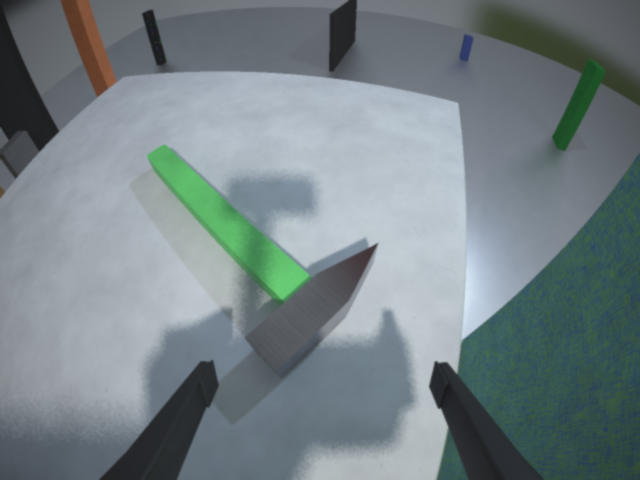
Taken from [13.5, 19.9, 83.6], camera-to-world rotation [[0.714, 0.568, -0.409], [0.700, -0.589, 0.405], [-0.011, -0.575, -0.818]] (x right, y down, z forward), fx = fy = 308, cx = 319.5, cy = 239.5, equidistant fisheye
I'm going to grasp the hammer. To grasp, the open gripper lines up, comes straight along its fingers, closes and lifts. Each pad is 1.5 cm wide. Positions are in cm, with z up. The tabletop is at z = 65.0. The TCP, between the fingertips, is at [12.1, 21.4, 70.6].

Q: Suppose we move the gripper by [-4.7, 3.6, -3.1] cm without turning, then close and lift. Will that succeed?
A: No.

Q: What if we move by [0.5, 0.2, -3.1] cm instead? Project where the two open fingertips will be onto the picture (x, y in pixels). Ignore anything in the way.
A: [244, 388] and [422, 387]

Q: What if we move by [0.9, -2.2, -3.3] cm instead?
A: [216, 422] and [397, 427]
